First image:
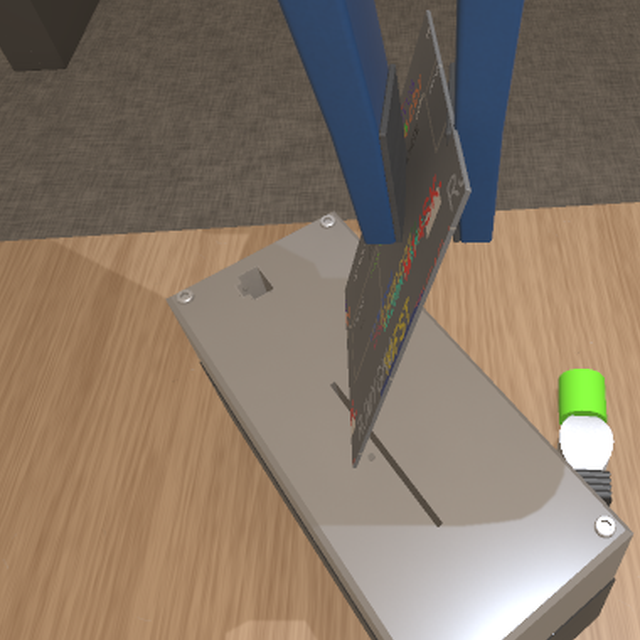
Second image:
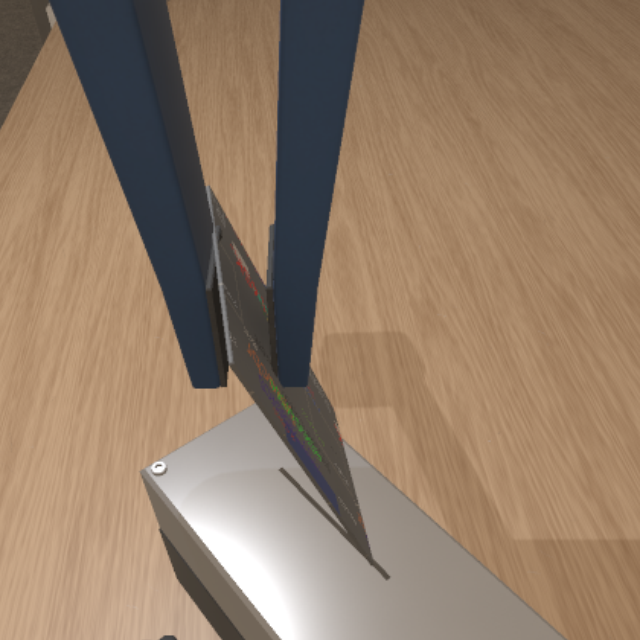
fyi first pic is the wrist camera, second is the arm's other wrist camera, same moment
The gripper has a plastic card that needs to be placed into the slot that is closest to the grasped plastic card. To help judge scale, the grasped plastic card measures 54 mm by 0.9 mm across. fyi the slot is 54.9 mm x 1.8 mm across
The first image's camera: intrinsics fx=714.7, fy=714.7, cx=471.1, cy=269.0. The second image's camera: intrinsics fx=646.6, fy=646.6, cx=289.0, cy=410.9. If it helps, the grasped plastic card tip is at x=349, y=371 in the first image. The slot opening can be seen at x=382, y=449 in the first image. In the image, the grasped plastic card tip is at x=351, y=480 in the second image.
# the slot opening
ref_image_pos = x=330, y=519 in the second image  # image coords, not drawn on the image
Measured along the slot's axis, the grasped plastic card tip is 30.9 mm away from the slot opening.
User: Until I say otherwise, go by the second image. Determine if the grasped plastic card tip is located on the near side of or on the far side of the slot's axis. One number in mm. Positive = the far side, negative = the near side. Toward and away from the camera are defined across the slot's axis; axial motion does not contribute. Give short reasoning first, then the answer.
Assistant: The second image: leading end at x=351, y=480, slot at x=330, y=519
The first image: leading end at x=349, y=371, slot at x=382, y=449
Let g be the gap along the axis, d the offset away from the second image's camera, and s the offset to the right in the second image
s ≈ 6.0 mm
In the second image it looks 11.1 mm out along the axis: 0.54 g + 0.84 d - 0.02 s = 11.1
In the first image it looks 21.1 mm out along the axis: 0.45 g - 0.83 d + 0.32 s = 21.1
Solving: g = 30.8 mm, d = -6.4 mm
Answer: -6.4
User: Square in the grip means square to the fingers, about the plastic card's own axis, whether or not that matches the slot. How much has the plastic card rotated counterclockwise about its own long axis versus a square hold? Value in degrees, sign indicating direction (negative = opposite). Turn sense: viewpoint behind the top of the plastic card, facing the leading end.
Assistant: 10
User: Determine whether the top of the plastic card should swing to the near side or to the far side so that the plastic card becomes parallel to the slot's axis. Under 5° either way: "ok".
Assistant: Far side
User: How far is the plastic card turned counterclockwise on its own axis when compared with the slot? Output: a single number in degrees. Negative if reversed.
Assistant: -30
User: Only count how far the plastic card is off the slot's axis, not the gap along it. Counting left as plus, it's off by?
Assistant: -6.0 mm
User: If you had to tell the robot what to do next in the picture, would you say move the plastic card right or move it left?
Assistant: I'd say move it left.
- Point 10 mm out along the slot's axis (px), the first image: x=378, y=433
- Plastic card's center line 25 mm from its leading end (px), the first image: x=370, y=309
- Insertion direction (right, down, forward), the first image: [0.01, 0.64, 0.77]
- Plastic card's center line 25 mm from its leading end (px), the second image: x=322, y=434
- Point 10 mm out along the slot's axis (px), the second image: x=330, y=502
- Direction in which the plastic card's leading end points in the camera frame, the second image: [0.36, 0.56, 0.75]
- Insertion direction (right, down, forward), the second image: [0.04, 0.67, 0.74]
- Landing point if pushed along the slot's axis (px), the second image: x=348, y=537
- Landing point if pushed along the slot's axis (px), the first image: x=365, y=427
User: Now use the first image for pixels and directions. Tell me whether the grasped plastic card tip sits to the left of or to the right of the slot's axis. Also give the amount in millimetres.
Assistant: 3.1 mm left
